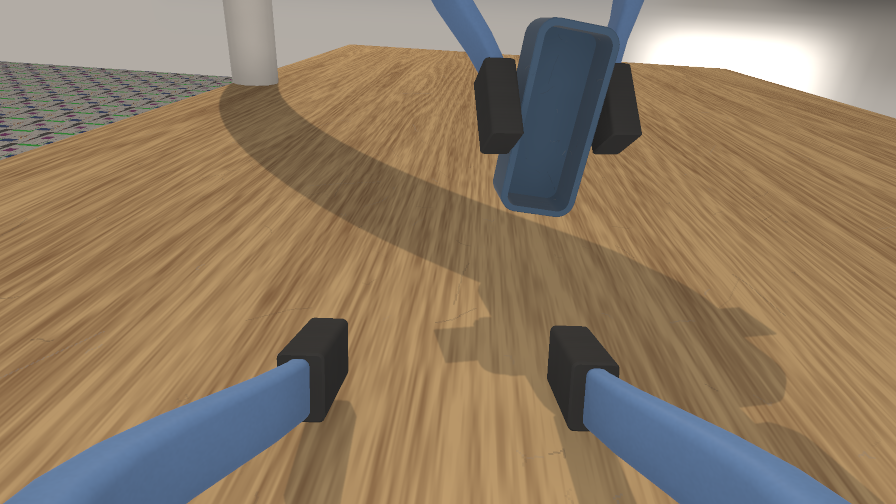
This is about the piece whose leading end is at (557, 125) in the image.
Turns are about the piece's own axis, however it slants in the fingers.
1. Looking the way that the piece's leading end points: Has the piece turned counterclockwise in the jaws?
yes

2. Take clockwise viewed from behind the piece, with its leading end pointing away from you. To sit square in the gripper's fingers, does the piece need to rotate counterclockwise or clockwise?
clockwise
